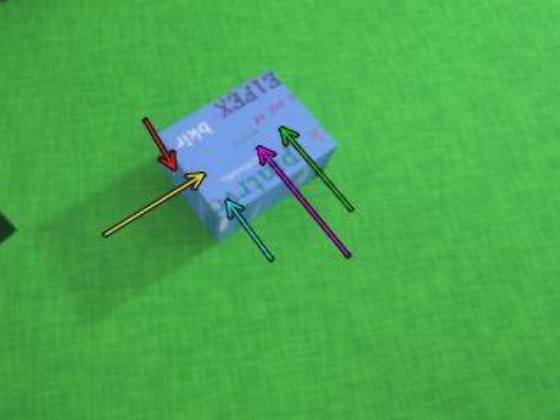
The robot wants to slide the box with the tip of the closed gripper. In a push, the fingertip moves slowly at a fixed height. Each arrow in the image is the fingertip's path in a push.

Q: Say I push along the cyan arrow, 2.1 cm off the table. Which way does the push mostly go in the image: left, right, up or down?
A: up

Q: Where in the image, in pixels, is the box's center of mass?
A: (243, 155)

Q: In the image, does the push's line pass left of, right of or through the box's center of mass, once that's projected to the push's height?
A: Left of it

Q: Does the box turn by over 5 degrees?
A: Yes
